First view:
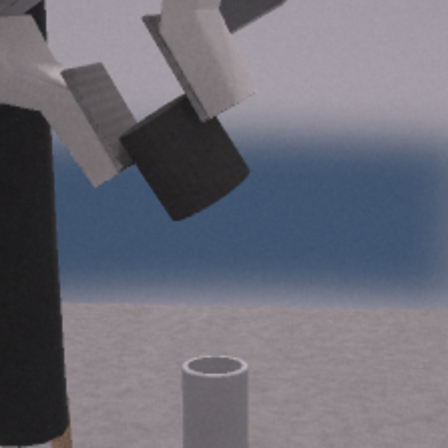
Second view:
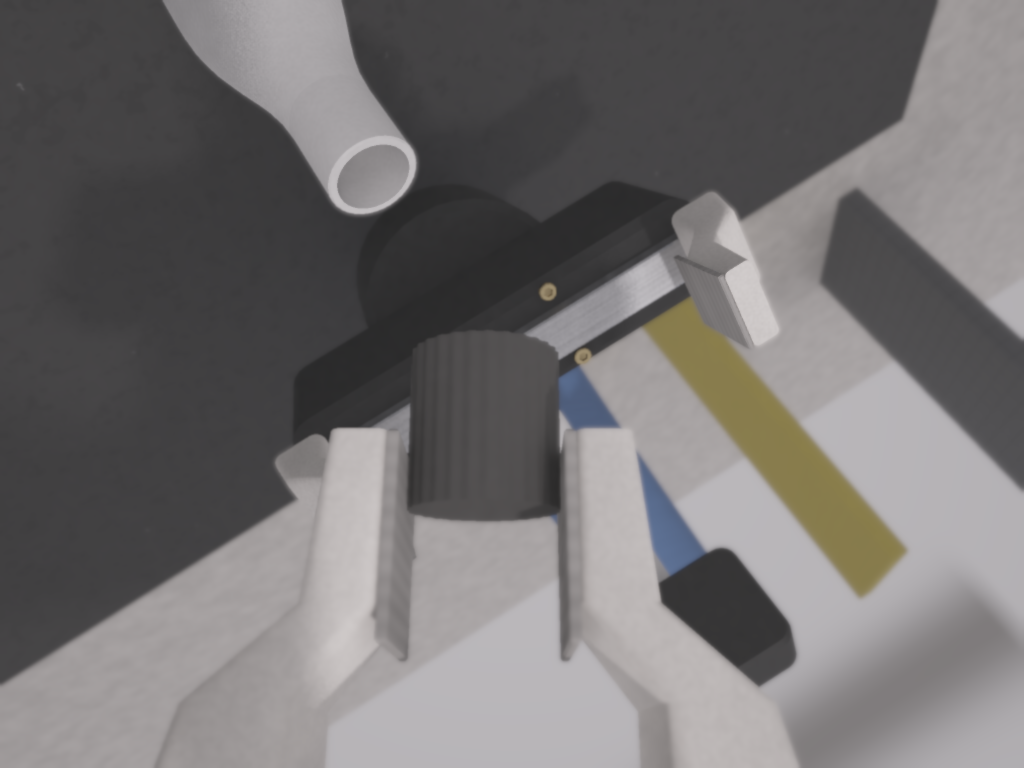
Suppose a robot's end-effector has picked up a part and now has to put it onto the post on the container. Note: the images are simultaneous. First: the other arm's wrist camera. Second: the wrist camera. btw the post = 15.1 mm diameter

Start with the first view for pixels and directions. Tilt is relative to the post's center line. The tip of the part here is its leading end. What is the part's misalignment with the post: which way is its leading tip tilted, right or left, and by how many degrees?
Right, 32.2 degrees
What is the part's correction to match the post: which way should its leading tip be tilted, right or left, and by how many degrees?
Left, 32.2 degrees
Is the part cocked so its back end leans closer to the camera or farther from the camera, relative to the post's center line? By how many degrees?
6.2 degrees closer
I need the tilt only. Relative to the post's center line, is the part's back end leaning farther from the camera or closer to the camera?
Closer
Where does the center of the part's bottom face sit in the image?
(211, 194)
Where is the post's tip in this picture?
(215, 365)
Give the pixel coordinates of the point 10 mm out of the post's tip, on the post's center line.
(214, 322)
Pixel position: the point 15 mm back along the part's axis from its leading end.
(173, 137)
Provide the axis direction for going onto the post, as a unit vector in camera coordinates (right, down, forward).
[-0.02, 0.97, 0.26]
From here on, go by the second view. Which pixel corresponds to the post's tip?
(373, 177)
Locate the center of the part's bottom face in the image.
(485, 356)
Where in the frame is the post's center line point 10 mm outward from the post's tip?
(401, 218)
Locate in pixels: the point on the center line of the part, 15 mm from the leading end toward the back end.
(484, 463)
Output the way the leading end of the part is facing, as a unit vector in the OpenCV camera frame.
[0.00, -0.96, 0.30]
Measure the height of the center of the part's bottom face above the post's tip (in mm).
38.6
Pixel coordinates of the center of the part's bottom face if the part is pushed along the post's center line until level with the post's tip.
(369, 180)
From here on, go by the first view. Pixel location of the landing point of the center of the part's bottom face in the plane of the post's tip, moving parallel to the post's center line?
(211, 365)
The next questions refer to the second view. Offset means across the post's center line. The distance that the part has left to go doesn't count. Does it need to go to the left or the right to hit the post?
right
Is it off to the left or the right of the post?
left
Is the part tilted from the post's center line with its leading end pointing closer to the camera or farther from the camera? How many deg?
7.1 degrees closer
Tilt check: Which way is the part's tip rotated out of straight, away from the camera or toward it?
The tip is rotated 7.1° toward the camera.
